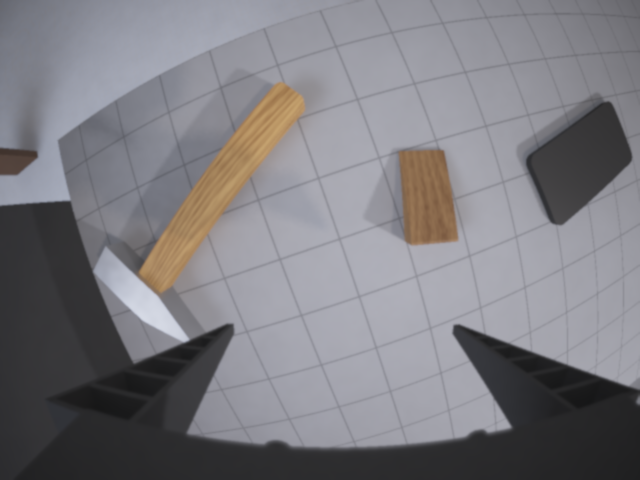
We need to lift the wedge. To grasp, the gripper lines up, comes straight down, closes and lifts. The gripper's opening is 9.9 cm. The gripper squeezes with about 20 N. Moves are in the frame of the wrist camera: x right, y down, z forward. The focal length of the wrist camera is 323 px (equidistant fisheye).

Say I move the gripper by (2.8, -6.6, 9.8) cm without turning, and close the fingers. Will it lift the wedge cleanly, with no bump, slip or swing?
No.

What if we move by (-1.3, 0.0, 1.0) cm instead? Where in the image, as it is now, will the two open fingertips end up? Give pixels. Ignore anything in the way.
(213, 321) and (419, 325)

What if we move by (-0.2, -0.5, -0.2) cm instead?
(228, 319) and (452, 320)
